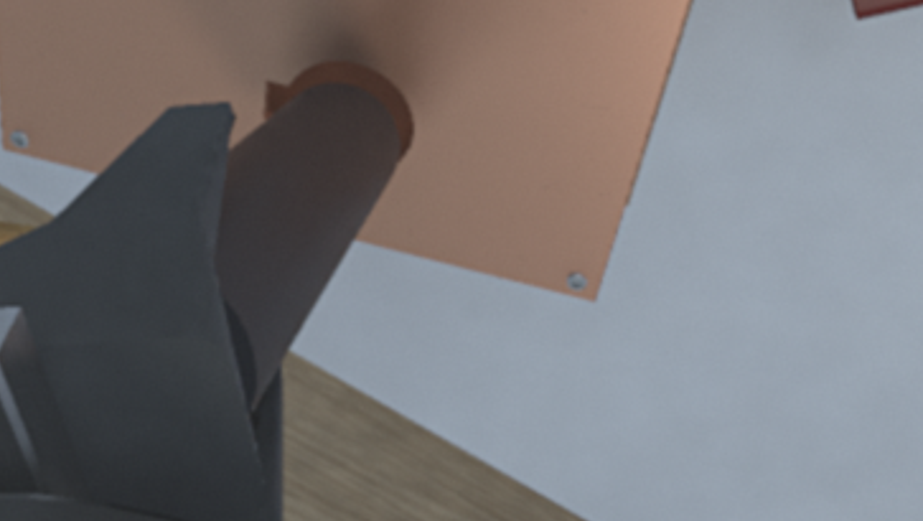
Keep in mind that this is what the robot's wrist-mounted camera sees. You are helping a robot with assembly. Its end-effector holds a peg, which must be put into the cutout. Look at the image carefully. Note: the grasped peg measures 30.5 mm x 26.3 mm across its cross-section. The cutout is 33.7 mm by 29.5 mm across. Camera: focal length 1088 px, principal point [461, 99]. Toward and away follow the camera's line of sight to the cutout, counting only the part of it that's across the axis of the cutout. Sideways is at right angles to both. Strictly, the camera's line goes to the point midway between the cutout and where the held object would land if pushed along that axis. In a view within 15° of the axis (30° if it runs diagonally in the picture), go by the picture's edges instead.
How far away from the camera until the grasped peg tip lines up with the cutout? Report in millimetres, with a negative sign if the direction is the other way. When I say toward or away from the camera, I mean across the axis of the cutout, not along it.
2.5
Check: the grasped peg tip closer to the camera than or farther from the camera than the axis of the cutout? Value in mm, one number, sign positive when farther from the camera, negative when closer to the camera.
-2.5
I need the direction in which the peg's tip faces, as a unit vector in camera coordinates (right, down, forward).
[0.10, -0.20, 0.97]
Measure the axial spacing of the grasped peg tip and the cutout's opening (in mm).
12.8
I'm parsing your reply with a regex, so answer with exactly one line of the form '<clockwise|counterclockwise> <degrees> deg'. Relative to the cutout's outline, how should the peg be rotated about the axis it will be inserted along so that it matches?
clockwise 15 deg
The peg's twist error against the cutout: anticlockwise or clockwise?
The twist error is anticlockwise.
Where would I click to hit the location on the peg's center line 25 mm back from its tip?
[307, 178]
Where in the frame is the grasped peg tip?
[337, 145]
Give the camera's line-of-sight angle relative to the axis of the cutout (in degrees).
36
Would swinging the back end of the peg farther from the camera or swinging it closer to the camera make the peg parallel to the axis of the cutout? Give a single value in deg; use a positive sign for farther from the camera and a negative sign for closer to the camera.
19
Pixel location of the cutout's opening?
[348, 120]
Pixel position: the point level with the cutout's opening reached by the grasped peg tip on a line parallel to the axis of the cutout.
[353, 112]
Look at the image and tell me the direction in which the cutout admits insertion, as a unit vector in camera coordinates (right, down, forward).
[0.19, -0.51, 0.84]
